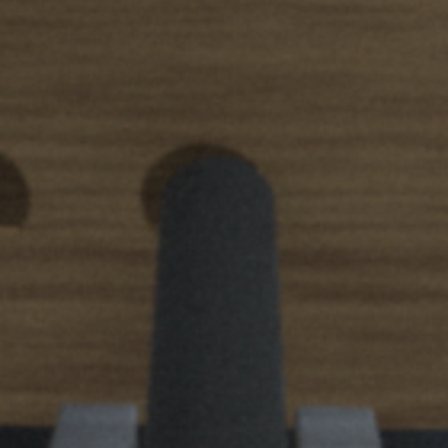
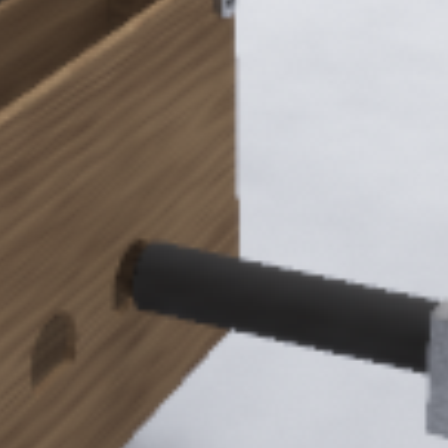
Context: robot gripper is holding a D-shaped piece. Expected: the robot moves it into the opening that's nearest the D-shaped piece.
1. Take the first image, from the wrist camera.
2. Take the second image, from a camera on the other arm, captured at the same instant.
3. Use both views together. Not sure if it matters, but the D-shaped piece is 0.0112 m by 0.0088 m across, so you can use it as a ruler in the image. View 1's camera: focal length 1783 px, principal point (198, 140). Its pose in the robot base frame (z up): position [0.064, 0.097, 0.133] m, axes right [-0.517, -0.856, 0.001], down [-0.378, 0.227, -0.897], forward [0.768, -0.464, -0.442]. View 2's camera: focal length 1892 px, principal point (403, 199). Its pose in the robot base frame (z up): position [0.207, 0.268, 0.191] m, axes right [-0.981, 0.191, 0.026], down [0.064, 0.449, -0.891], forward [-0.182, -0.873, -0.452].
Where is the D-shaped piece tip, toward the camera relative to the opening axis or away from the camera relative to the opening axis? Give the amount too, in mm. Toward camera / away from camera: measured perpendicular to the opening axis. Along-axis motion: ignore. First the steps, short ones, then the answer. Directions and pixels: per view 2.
View 2: tip at (147, 276), opening at (133, 281)
View 1: tip at (217, 204), opening at (204, 201)
Let g be the gap along the axis, d the offset away from view 2's camera, and s the offset downward in view 2
s ≈ -1.1 mm
In view 2 it looks 1.8 mm out along the axis: 0.9 g + 0.43 d = 1.8
In view 1 it looks 1.4 mm across the axis (right is positive): 0.85 d - 0.52 s = 1.4
Solving: g = 1.5 mm, d = 1.0 mm
=> Away, 1.0 mm
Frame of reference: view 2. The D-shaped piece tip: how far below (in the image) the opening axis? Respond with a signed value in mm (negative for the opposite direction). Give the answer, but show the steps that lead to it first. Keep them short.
Tip at (147, 276), opening at (133, 281)
Gap along the axis ≈ 1.6 mm
Pushed straight in, it lands at (137, 274)
Its miss has a component of 7.5 px up in the image
Scale that way ≈ 6.65 px/mm
Offset = 7.5 / 6.65 = 1.1 mm
=> -1.1
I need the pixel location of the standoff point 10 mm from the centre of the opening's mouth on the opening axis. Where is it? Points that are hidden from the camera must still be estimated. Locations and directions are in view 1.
(202, 251)
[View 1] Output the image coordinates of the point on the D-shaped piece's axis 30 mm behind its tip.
(216, 377)
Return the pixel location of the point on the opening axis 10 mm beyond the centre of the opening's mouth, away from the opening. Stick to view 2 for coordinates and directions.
(193, 294)
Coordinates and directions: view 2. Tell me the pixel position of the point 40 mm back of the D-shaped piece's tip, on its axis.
(394, 330)
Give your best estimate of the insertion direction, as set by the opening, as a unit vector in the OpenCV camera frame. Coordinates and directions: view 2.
[-0.93, -0.18, 0.31]
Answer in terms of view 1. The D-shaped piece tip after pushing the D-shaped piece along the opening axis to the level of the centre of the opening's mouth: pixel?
(218, 197)
